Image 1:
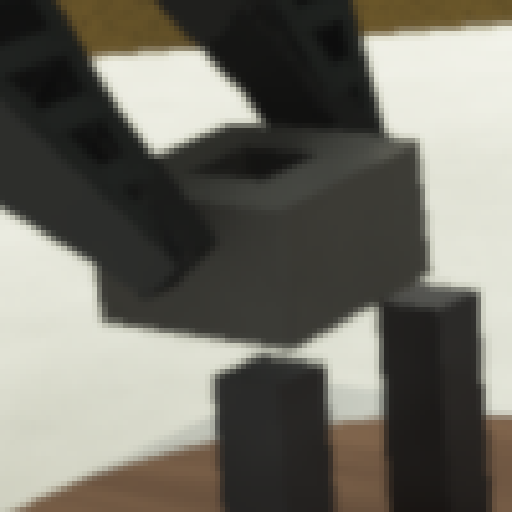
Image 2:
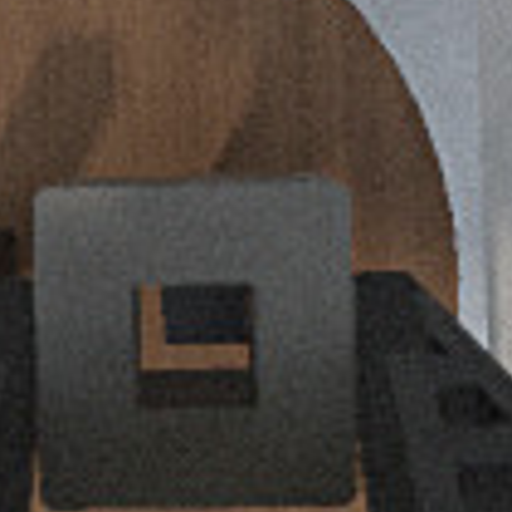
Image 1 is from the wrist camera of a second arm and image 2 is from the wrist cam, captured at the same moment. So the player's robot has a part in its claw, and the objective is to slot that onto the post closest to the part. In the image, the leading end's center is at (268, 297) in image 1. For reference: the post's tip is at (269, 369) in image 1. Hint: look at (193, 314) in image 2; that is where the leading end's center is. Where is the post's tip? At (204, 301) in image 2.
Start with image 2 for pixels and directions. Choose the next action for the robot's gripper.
Swing the part's back end 3 deg left, pivoting on its leading end. Move the part 1 mm right. Then push it straight on.
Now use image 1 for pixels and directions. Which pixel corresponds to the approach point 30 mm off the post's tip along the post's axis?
(251, 128)
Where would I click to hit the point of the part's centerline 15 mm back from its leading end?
(255, 179)
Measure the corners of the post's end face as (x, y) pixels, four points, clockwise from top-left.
(211, 375), (261, 352), (325, 362), (277, 385)
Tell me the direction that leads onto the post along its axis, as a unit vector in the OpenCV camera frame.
[0.05, 0.98, 0.21]
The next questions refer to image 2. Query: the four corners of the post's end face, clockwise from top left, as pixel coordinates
(160, 258), (246, 256), (248, 344), (162, 344)
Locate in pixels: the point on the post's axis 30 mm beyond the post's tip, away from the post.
(189, 356)
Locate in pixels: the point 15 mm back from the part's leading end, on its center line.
(194, 342)
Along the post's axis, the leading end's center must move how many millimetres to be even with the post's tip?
9 mm
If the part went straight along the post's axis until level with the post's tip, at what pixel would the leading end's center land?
(197, 300)
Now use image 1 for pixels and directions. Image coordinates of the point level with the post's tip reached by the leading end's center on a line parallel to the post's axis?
(273, 367)
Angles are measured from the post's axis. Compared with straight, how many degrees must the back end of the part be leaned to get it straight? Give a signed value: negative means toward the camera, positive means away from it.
+3°
